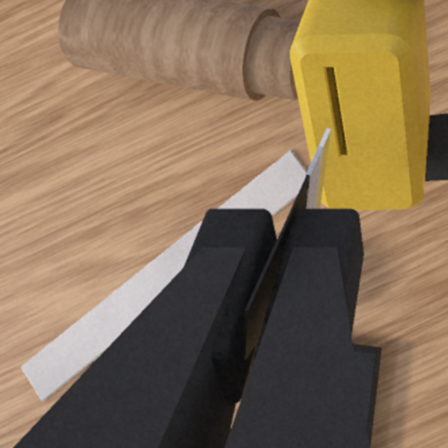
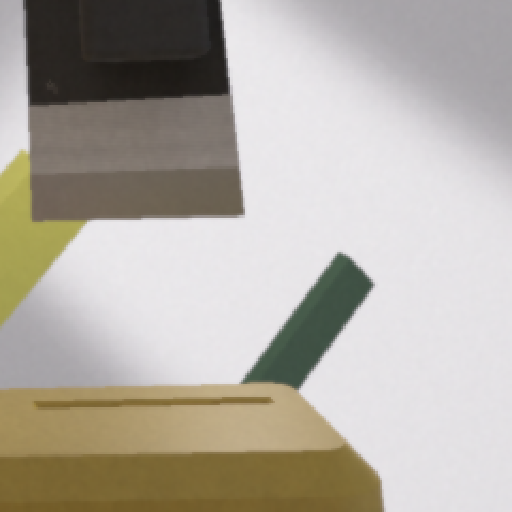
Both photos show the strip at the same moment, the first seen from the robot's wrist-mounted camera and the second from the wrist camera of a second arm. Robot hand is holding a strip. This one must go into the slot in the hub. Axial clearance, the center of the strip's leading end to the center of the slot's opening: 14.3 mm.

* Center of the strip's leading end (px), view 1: (323, 172)
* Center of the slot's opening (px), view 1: (337, 114)
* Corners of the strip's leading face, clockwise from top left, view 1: (326, 128), (330, 129), (319, 212), (315, 211)
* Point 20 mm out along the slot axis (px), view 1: (316, 197)
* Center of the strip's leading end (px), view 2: (135, 219)
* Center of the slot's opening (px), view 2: (152, 402)
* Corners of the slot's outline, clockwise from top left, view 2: (36, 402), (266, 397), (271, 402), (37, 407)
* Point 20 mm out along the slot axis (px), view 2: (134, 150)
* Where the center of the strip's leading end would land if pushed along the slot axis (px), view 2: (148, 402)
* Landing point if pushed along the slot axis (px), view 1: (336, 115)
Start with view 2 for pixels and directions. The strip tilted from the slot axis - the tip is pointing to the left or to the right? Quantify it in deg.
Right, 0.3°
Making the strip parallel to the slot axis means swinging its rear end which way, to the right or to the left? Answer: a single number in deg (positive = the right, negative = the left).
0.3
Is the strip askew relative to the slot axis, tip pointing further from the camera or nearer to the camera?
Nearer
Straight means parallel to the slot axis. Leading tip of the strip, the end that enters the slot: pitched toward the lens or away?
Toward the lens
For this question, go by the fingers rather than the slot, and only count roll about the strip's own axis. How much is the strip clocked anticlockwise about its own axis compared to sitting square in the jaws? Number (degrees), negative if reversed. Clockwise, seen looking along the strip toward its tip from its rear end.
-12.3
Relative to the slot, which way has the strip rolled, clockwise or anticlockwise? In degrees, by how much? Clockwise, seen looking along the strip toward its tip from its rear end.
Clockwise, 13.7°
